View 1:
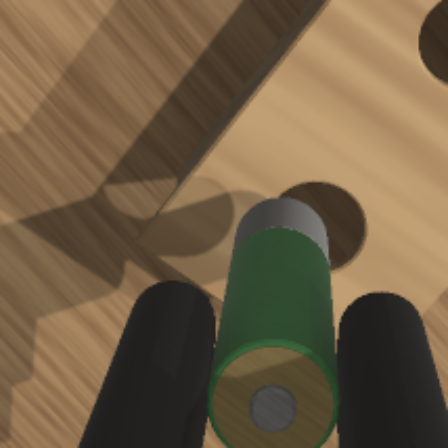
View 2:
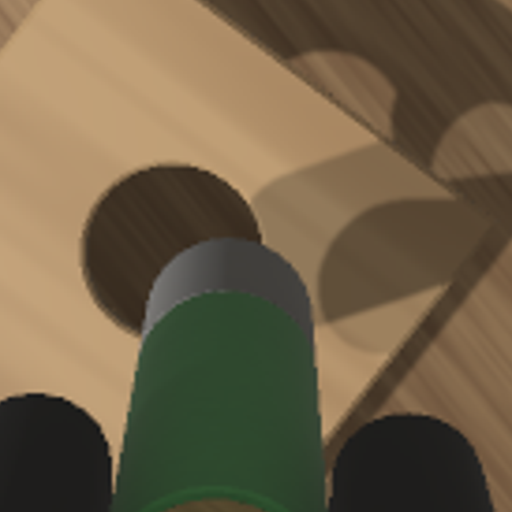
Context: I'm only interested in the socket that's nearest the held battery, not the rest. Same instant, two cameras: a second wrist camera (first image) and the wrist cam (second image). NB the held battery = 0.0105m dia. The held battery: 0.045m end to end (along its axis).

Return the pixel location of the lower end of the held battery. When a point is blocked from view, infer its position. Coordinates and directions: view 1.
(281, 241)
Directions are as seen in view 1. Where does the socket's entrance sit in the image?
(314, 229)
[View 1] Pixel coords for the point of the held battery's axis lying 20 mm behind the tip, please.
(278, 300)
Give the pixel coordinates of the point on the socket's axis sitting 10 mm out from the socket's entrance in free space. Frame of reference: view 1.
(315, 265)
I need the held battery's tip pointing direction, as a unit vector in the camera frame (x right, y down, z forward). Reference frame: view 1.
[0.03, -0.16, 0.99]
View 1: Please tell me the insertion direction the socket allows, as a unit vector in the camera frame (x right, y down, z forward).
[0.03, -0.29, 0.96]
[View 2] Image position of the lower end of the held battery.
(229, 316)
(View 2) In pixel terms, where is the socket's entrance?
(173, 253)
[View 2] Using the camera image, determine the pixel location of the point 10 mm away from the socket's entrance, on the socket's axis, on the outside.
(167, 272)
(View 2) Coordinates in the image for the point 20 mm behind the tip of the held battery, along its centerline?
(224, 420)
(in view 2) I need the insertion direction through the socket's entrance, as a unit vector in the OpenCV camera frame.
[0.03, -0.03, 1.00]
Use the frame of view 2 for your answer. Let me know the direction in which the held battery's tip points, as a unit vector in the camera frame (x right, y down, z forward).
[0.03, -0.16, 0.99]
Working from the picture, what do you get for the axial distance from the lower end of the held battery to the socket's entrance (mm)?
10
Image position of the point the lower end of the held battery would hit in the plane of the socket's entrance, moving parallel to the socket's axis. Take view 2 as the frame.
(231, 294)
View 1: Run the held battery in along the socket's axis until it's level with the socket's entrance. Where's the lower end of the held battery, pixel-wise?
(282, 207)
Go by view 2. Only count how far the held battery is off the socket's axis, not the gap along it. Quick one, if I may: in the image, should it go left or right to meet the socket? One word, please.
left
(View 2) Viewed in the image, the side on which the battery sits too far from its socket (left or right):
Right
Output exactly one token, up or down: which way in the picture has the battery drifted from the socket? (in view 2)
down
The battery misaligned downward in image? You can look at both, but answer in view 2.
Yes
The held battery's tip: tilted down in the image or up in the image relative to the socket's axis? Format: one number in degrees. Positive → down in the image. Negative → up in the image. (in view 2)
-8
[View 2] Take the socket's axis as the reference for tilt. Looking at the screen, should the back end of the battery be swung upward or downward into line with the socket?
upward
